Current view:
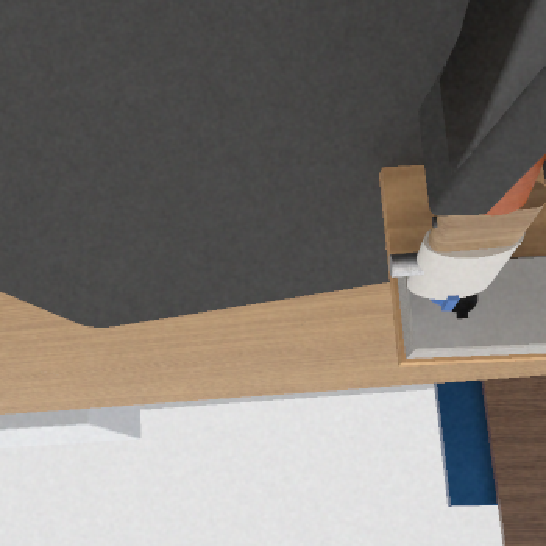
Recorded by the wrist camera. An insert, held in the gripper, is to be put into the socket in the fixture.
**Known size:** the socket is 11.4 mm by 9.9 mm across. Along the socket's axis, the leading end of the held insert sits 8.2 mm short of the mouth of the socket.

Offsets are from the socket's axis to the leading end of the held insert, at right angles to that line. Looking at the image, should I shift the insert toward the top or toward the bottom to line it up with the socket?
Shift it toward the top of the image.
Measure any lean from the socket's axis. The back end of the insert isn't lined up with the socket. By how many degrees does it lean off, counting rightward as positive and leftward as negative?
-6°
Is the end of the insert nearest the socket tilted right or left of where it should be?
right
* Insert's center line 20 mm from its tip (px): (458, 263)
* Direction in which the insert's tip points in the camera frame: [0.18, 0.23, 0.95]
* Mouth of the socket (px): (459, 296)
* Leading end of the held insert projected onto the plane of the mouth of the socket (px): (435, 299)
